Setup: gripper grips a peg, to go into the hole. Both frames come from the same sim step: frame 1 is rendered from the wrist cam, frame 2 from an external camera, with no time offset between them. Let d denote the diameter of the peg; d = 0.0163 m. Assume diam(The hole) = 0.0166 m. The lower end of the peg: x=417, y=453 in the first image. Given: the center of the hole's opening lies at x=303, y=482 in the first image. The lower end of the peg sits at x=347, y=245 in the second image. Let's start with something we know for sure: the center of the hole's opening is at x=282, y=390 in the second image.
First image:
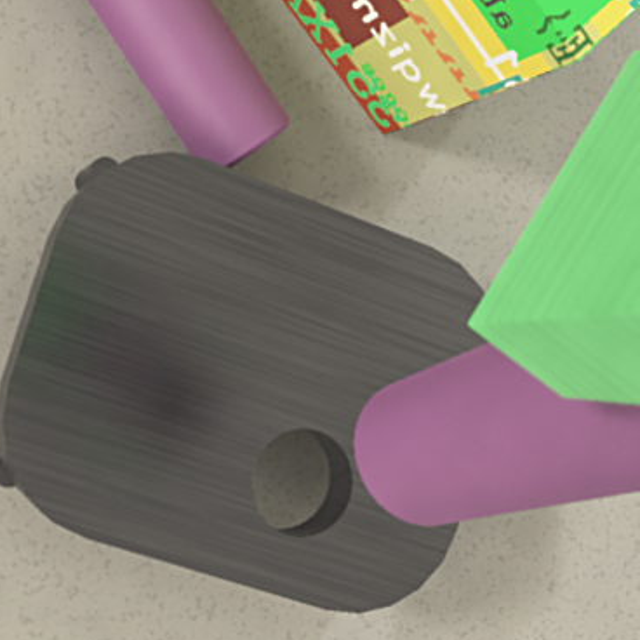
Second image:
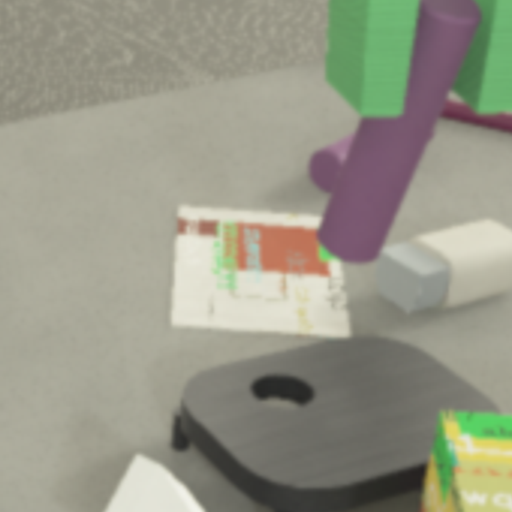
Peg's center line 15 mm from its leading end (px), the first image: x=497, y=429
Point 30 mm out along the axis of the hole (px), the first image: x=405, y=513
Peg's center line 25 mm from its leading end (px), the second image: x=381, y=160
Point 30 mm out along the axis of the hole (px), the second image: x=296, y=287
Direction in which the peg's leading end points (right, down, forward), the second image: [-0.22, 0.72, 0.66]
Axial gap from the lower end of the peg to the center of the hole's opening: 43.2 mm
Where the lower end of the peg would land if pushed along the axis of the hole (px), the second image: x=324, y=396
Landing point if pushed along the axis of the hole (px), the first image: x=265, y=424

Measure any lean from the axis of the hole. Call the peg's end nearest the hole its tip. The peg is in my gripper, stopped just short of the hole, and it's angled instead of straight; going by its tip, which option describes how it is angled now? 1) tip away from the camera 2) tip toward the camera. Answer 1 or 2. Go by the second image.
1

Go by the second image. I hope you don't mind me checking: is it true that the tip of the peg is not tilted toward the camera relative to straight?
Yes
